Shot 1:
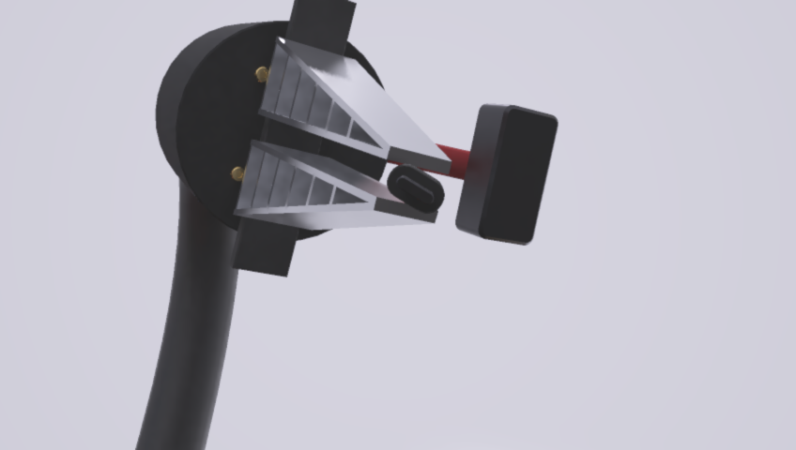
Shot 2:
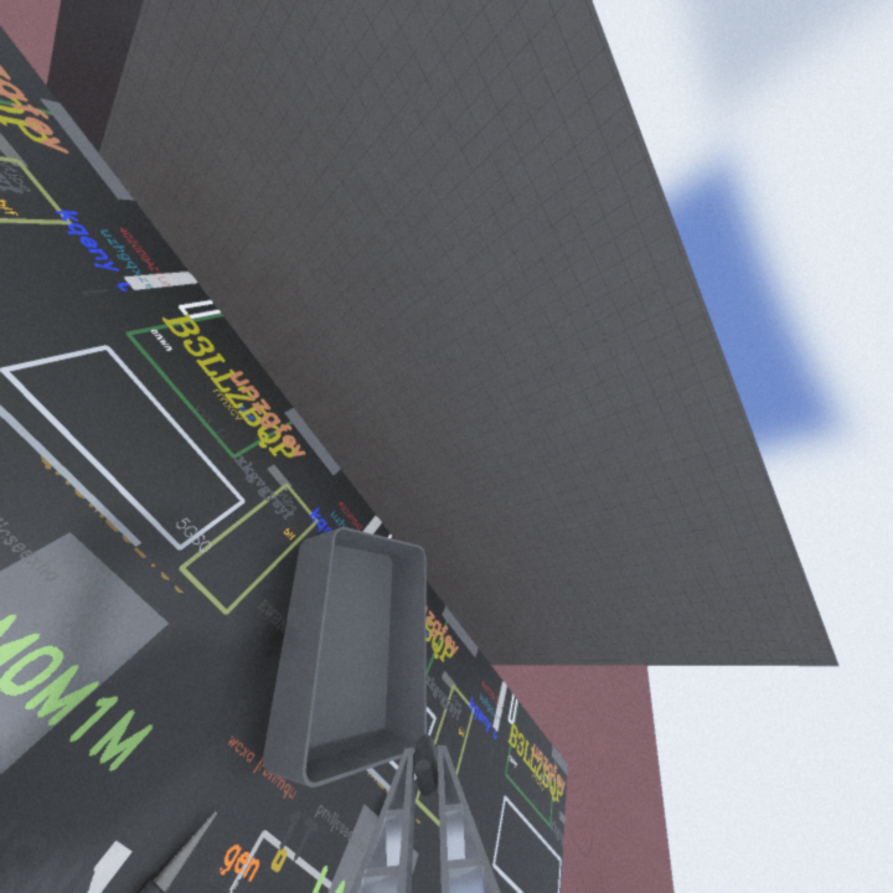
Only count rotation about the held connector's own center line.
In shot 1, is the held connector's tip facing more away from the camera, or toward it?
Toward

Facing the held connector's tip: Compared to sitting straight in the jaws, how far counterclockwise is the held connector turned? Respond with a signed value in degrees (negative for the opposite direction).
-16

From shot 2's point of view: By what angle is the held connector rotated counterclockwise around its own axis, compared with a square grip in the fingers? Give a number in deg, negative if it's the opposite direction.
16

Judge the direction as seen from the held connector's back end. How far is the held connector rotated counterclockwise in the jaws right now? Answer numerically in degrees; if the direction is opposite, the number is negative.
16
